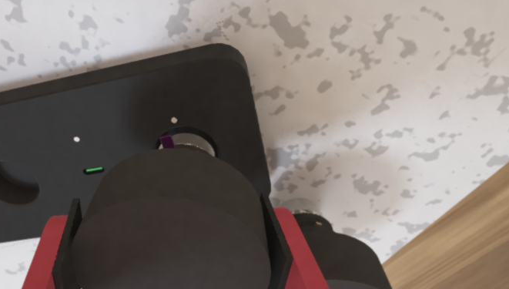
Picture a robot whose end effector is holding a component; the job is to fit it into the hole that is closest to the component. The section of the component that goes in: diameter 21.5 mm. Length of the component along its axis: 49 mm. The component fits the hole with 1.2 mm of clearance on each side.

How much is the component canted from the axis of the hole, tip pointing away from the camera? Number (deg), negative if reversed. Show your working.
If it were straight, the component would be seen about 39° from end-on
It's seen about 37° from end-on
Its rear end leans 39 - 37 = 2° towards the camera, so its tip points away from the camera
=> +2
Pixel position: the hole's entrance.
(186, 154)
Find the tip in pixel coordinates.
(186, 156)
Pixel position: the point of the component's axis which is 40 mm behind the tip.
(173, 244)
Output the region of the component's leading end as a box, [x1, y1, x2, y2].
[159, 133, 213, 177]
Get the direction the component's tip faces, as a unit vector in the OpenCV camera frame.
[0.06, -0.46, 0.88]
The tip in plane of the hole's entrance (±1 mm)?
Yes
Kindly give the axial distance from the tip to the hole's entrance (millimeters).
0.5 mm
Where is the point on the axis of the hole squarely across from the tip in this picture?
(186, 155)
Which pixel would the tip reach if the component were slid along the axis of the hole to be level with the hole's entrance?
(186, 155)
